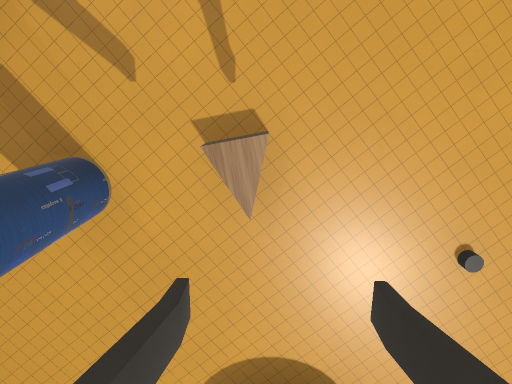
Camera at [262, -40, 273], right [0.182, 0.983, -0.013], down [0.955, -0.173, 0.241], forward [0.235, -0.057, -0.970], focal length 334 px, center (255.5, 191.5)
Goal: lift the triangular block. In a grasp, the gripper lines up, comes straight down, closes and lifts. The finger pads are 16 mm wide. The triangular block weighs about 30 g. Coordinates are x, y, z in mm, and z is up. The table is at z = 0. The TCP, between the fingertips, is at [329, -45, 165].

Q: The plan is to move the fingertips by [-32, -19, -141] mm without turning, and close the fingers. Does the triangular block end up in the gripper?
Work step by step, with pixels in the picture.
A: Open fingertips: [193, 162] and [281, 163]
Their height above the table: 25 mm
Way in: clear.
The fingers overlap it by 6 mm from their tips.
Width at the pads: 42 mm
Once gripped, the pads press on it about 20° from head-on.
Weight: about 30 g
Center of mass: [241, 164], 4 mm horizontally from the middle of where it's gripped
The pads can hold that.
Answer: Yes.

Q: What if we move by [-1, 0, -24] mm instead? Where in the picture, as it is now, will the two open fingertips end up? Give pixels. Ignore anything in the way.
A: [200, 265] and [353, 267]

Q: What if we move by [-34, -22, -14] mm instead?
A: [121, 207] and [294, 210]
